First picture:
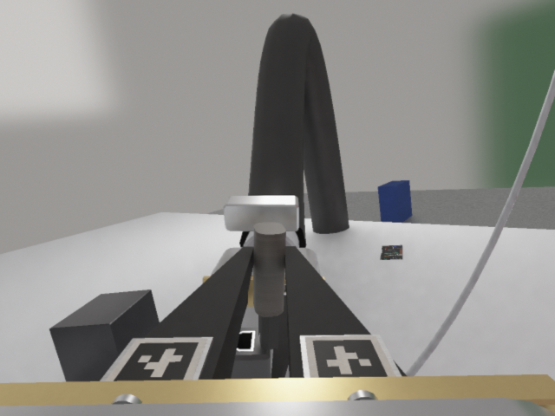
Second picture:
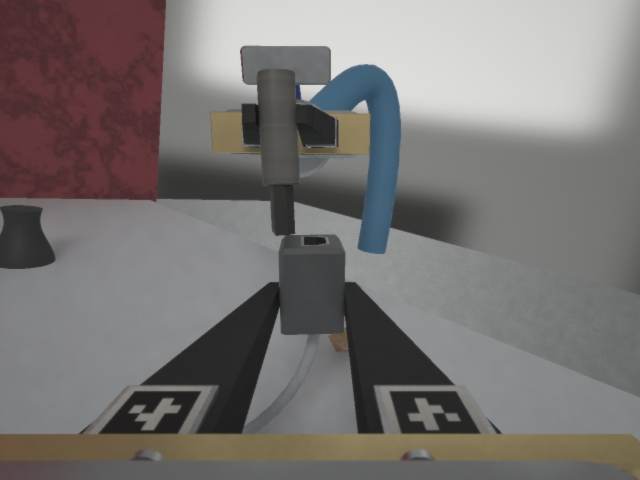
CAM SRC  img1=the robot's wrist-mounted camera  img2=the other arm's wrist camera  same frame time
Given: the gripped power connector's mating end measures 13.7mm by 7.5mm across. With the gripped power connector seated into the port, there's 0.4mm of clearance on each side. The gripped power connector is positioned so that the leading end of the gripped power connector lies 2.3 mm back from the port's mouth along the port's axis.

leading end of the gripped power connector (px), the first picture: (267, 340)
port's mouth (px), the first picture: (243, 340)
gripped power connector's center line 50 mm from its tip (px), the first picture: (269, 242)
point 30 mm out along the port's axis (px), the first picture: (241, 283)
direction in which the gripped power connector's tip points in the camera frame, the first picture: [-0.03, 0.97, 0.26]
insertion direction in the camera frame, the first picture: [0.00, 0.98, 0.19]
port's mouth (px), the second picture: (314, 240)
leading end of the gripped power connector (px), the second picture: (283, 233)
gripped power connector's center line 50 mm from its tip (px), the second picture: (276, 95)
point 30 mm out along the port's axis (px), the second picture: (314, 158)
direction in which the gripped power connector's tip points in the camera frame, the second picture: [0.03, 0.99, 0.16]
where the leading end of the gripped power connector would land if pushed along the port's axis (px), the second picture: (283, 238)
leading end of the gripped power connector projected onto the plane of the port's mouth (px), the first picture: (267, 344)
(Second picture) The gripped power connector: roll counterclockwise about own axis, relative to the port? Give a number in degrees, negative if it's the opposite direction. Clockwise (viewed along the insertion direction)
10
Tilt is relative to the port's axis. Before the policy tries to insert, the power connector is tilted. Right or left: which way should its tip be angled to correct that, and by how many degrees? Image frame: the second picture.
Left, 2 degrees
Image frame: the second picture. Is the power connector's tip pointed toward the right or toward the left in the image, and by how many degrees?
Toward the right, 2°
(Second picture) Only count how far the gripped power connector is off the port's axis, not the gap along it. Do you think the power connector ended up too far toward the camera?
No
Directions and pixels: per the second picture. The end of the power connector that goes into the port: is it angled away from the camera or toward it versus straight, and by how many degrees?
Toward the camera, 4°
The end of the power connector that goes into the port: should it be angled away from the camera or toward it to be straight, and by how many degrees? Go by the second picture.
Away from the camera, 4°
